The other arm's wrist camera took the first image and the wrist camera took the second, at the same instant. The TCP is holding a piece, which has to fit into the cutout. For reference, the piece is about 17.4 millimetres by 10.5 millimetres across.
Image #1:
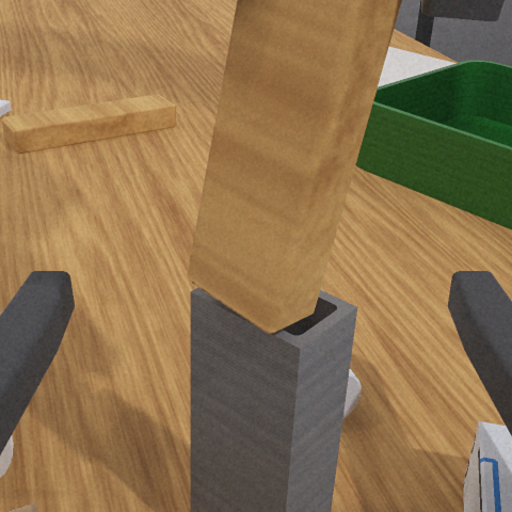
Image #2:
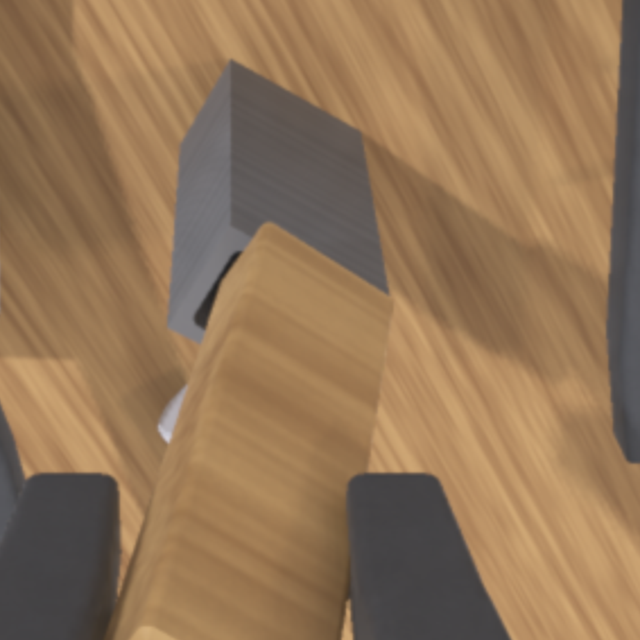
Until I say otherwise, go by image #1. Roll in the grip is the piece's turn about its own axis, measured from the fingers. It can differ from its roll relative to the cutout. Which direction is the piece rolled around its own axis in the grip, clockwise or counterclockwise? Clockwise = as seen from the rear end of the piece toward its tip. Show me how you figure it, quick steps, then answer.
Across its tip, its midline runs from [212, 276] to [287, 325]
Square in the fingers, that would run from [199, 286] to [298, 313]
So it's rolled about 31° clockwise
Answer: clockwise

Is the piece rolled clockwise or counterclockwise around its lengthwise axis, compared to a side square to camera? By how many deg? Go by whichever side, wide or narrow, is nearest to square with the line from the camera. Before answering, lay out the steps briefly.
Across its tip, its midline runs from [212, 276] to [287, 325]
Square to the camera, that would run from [198, 288] to [298, 311]
So it's rolled about 35° clockwise
Answer: 35 deg clockwise

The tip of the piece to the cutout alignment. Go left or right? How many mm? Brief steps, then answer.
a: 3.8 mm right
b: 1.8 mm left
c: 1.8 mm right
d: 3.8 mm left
Tip at [248, 300], cutout at [273, 299]
Gap along the axis ≈ 2.5 mm
Pushed straight in, it lands at [247, 314]
Its miss has a component of 24.9 px left
Scale that way ≈ 6.58 px/mm
Offset = 24.9 / 6.58 = 3.8 mm
Answer: a

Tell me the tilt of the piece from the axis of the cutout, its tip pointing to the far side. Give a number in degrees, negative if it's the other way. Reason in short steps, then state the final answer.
If it were straight, the piece would be seen about 57° from end-on
It's seen about 59° from end-on
Its rear end leans 59 - 57 = 2° to the far side, so its tip points to the near side
Answer: -2

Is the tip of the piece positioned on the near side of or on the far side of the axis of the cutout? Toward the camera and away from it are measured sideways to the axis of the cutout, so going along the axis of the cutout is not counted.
near side

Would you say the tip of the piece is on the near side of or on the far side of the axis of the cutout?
near side

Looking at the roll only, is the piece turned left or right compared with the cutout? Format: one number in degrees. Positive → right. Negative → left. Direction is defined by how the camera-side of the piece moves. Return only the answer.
-2

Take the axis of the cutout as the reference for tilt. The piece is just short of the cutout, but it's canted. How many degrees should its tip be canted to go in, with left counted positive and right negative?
-9°

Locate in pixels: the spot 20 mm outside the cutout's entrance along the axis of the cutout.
[281, 180]

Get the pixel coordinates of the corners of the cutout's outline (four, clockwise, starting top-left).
[207, 291], [252, 266], [340, 307], [297, 337]

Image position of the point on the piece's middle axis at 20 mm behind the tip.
[276, 176]

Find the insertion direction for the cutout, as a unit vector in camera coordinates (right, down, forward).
[-0.05, 0.86, 0.51]

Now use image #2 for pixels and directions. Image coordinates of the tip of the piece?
[308, 290]

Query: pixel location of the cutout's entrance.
[279, 319]

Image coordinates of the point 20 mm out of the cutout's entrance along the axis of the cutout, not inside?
[283, 404]

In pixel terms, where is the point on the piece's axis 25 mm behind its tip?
[279, 407]

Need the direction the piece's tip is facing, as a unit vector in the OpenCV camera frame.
[0.15, -0.55, 0.82]

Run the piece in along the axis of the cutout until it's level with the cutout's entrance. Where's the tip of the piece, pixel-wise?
[307, 280]

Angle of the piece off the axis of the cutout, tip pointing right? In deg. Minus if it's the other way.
+9

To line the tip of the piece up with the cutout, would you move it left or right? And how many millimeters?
3.5 mm left

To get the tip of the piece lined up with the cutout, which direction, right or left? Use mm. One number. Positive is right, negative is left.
-3.5
